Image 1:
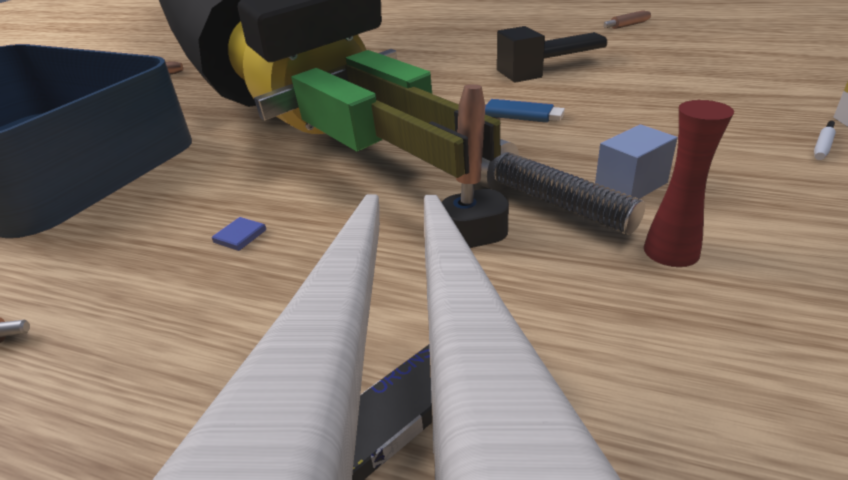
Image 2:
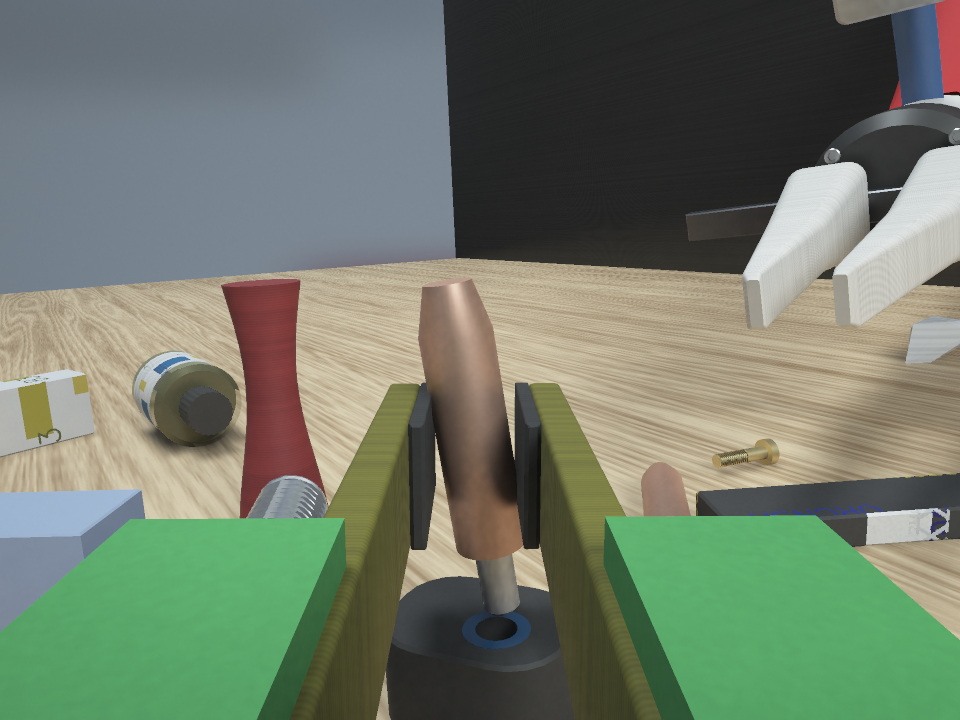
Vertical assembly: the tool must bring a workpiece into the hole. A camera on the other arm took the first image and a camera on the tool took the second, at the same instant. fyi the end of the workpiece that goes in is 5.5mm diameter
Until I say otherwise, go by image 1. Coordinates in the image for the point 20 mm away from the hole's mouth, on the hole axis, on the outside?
(463, 161)

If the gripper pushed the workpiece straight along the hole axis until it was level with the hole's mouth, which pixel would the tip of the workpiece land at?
(467, 205)

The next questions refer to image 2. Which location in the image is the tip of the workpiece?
(502, 608)

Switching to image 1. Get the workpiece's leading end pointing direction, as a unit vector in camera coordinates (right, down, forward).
[-0.01, 0.86, 0.51]

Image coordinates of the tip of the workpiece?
(467, 202)

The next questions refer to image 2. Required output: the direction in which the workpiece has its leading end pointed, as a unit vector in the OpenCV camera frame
[0.16, 0.96, 0.22]

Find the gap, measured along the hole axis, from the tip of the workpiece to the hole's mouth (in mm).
2 mm

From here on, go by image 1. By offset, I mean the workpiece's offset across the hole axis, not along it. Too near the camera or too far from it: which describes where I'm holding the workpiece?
Too near the camera.

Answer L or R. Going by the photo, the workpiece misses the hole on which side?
R

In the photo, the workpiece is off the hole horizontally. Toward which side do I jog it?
The left side

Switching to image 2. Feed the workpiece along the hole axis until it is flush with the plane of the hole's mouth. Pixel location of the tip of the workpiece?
(503, 618)

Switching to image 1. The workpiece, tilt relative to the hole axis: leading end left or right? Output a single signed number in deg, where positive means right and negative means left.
-4

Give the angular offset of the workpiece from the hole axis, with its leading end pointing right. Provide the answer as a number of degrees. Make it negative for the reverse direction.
-4

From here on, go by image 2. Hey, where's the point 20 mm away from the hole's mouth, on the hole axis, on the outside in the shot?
(490, 500)

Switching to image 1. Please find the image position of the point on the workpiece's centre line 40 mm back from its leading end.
(471, 111)

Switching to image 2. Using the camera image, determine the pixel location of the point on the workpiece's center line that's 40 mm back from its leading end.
(458, 352)

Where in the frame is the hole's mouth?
(496, 628)

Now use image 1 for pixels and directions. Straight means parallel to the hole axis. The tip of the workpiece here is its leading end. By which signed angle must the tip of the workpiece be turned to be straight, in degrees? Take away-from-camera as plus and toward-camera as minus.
+5°

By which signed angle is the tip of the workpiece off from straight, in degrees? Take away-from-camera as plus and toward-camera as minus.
-5°

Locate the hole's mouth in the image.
(464, 202)
